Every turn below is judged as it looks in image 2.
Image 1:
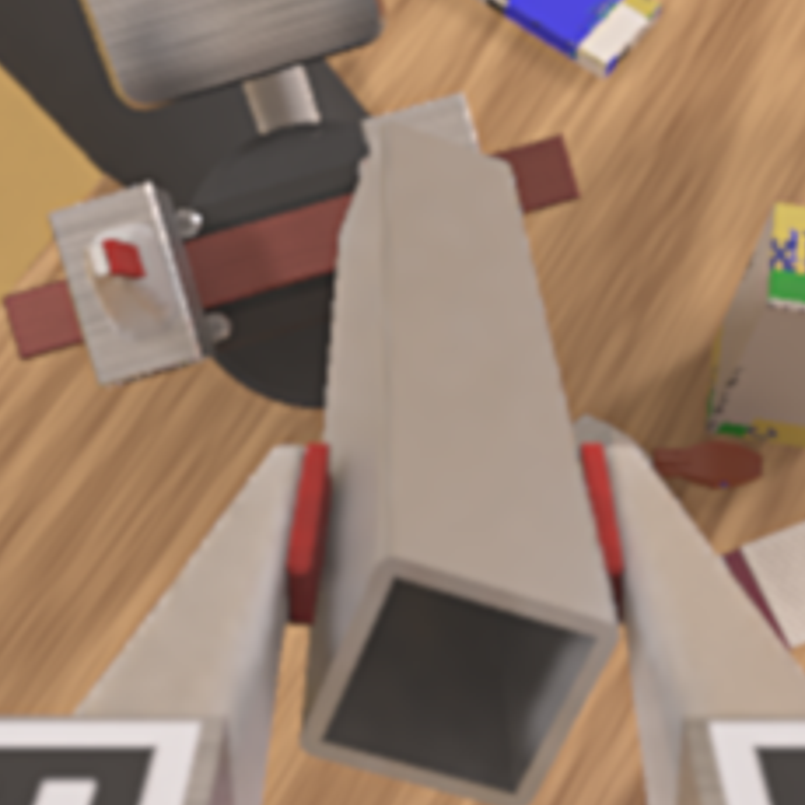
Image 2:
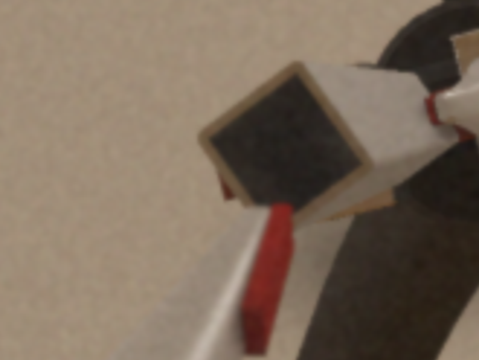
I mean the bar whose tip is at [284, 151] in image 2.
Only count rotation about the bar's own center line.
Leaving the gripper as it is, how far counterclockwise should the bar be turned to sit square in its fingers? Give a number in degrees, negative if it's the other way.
-22
